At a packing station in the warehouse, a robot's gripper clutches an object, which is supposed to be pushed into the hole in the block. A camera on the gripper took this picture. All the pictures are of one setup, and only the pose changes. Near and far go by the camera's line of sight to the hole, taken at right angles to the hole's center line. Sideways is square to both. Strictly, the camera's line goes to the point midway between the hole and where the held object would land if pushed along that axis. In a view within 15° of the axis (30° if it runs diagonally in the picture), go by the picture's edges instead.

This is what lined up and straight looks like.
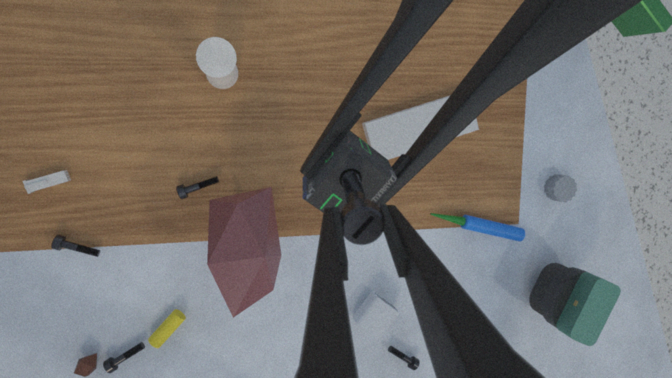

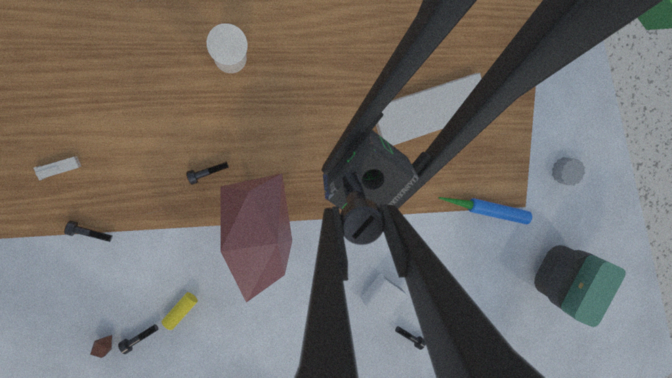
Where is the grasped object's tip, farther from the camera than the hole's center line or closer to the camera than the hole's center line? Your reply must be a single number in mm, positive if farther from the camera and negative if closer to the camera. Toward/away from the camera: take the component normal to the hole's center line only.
-2

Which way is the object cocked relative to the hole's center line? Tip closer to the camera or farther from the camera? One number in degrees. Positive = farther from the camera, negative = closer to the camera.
+3
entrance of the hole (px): (373, 179)

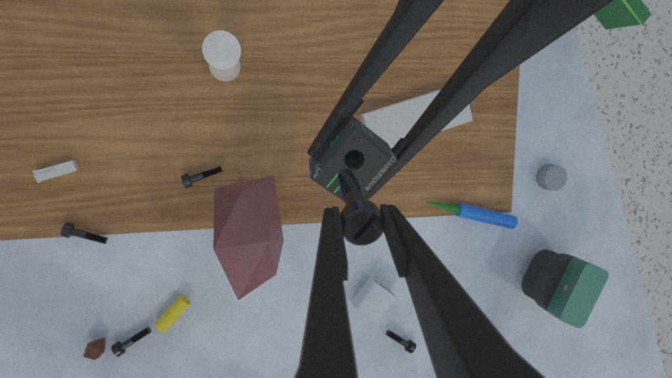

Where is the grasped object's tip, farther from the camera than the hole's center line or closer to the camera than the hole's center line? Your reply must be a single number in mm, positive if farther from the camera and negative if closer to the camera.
-1

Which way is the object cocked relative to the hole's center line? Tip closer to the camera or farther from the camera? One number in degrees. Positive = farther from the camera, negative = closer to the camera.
-3
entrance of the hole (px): (354, 159)

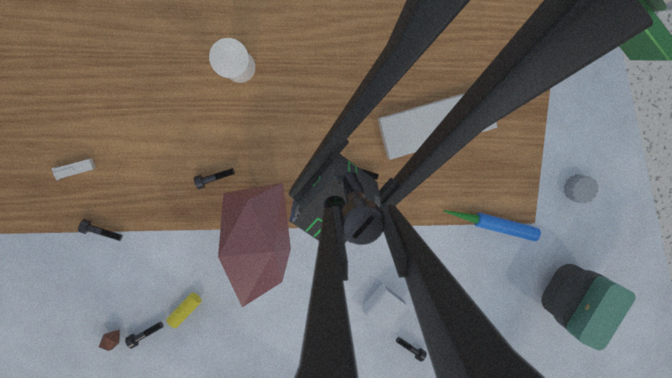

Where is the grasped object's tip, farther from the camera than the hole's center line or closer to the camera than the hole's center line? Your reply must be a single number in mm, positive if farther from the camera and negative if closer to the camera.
-10

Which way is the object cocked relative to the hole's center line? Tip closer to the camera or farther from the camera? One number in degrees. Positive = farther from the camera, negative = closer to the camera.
+3
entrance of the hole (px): (334, 205)

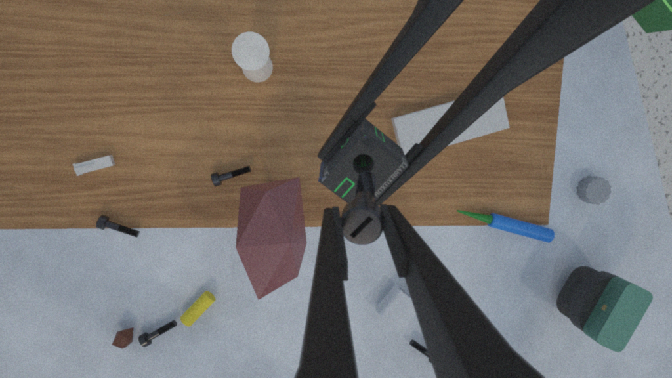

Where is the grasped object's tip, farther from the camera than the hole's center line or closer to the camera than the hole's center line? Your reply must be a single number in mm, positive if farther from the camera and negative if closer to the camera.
+1
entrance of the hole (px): (363, 164)

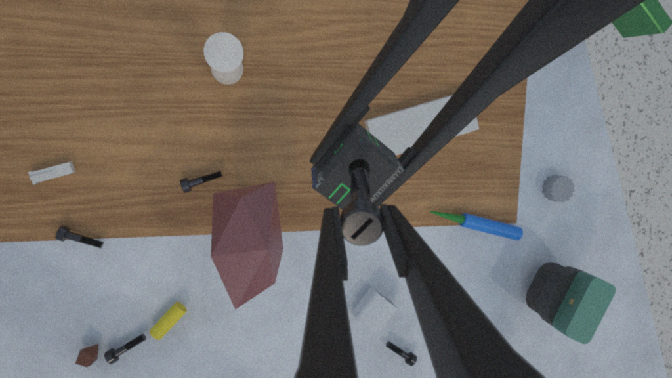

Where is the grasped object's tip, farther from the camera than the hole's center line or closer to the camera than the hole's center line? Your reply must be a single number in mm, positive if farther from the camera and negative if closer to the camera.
0

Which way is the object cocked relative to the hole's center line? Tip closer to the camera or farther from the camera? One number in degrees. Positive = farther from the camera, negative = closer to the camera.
-1
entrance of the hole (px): (359, 169)

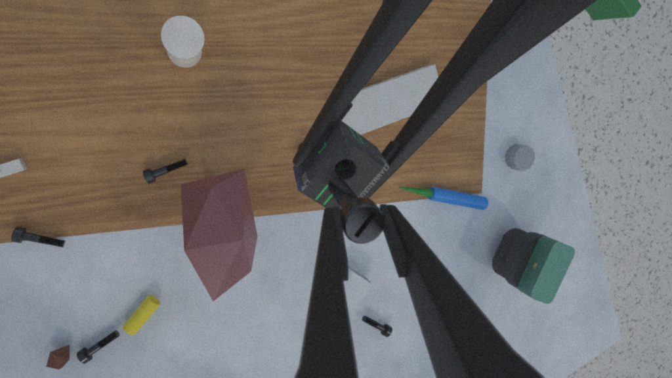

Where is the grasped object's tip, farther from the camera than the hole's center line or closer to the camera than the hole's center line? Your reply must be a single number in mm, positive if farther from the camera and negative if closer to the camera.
+2

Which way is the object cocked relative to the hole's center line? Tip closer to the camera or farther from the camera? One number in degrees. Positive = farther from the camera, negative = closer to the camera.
+6
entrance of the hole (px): (345, 169)

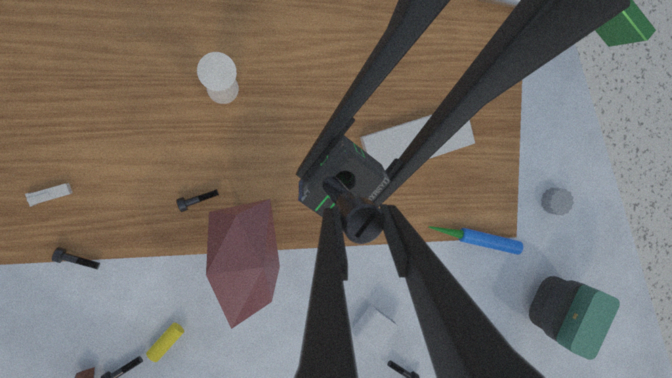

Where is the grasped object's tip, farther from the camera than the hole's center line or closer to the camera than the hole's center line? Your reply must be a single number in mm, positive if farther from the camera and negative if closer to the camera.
-2
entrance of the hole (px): (344, 181)
